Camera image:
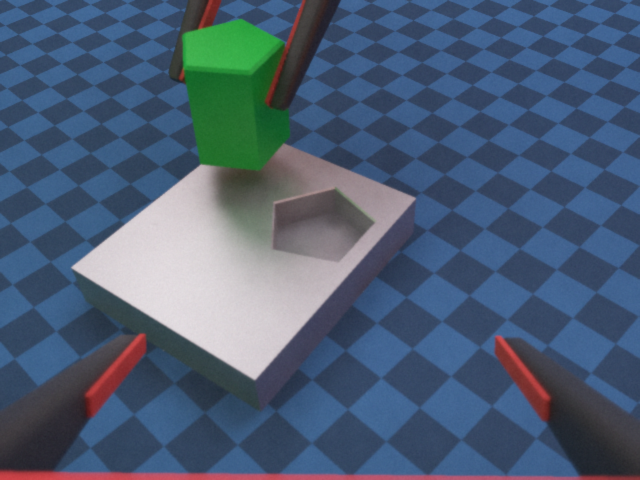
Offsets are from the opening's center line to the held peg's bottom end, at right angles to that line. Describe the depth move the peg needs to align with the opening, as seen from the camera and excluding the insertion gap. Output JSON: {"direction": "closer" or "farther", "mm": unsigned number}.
{"direction": "closer", "mm": 34.7}
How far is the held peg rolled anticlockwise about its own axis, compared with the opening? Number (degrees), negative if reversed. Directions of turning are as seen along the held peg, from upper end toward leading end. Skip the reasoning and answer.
7.8
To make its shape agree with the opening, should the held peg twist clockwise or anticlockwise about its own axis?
clockwise
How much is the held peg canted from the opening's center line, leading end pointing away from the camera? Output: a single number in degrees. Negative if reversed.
0.9
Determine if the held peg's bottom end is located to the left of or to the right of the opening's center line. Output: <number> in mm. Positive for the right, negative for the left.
-23.8
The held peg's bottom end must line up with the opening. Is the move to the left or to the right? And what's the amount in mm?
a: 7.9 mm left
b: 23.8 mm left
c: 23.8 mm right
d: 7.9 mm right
c
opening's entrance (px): (318, 223)
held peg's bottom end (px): (240, 143)
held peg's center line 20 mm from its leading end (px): (234, 96)
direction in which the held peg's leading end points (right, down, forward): [0.01, 0.69, 0.72]
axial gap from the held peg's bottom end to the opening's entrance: 9.4 mm
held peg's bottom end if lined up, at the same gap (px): (317, 201)
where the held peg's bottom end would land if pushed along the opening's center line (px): (243, 164)
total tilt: 1.5 deg
